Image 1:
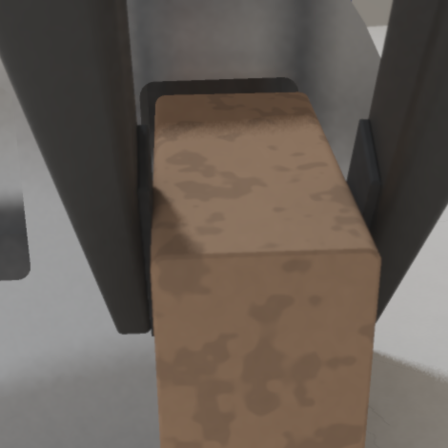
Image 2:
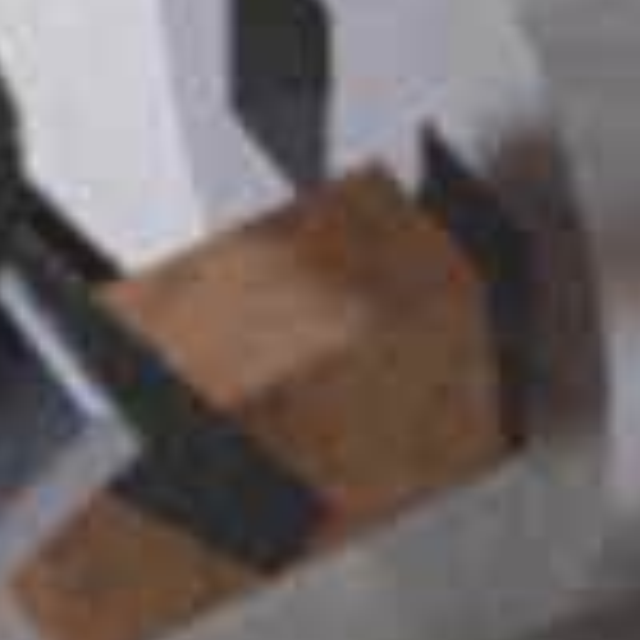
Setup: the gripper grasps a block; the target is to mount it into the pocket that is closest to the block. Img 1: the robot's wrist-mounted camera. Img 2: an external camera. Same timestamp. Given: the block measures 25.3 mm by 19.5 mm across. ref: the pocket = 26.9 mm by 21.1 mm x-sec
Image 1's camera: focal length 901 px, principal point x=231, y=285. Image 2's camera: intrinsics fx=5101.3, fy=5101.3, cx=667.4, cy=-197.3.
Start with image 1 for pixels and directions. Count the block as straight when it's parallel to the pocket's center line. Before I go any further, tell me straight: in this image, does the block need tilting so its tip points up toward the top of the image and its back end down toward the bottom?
No
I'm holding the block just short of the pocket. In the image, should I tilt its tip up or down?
Down
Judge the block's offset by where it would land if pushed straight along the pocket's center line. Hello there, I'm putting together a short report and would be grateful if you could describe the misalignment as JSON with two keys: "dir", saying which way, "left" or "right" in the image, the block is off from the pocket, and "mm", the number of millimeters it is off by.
{"dir": "right", "mm": 1.3}
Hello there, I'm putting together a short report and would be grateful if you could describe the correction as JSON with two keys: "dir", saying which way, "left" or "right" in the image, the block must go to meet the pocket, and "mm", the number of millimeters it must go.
{"dir": "left", "mm": 1.3}
